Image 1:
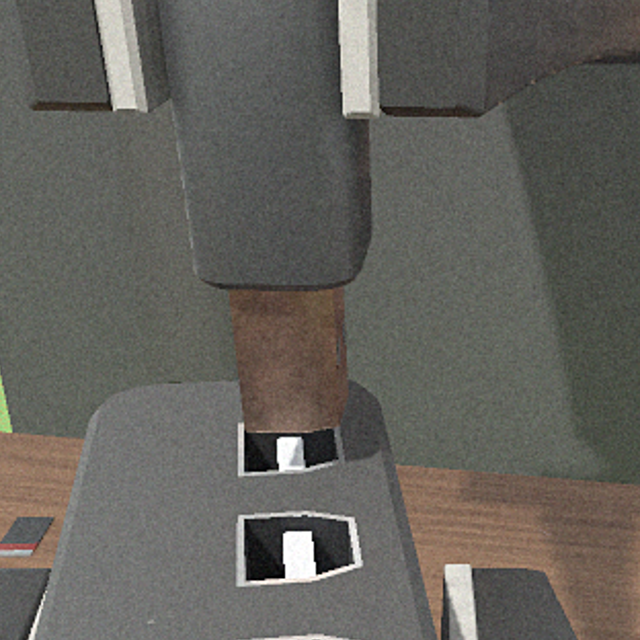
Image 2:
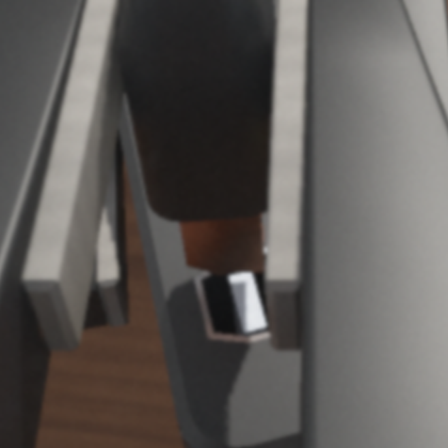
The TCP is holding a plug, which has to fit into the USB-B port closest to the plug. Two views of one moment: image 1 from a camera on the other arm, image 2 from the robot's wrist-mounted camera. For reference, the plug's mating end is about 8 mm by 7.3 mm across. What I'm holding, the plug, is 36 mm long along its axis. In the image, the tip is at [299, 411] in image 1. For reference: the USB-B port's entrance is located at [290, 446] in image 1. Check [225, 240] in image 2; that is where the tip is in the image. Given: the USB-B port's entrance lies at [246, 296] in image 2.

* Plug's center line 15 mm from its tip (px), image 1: [283, 216]
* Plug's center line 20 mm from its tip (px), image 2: [208, 98]
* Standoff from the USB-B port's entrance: 0.5 cm
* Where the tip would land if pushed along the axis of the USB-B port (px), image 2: [229, 268]
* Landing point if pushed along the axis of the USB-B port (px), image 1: [302, 465]
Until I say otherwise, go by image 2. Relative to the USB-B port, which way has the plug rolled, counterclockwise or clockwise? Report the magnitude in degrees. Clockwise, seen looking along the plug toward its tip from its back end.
11° clockwise
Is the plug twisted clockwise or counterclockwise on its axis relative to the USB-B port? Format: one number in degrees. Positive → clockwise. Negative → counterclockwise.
11
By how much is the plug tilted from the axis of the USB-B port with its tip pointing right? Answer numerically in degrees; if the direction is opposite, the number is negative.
-1
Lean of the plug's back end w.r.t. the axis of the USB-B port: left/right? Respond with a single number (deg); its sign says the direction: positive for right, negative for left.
1
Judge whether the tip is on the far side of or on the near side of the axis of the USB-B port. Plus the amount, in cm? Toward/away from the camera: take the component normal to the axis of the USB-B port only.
0.3 cm to the far side
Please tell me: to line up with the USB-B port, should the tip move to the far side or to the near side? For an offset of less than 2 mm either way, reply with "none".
Near side
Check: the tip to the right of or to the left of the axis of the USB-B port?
Left
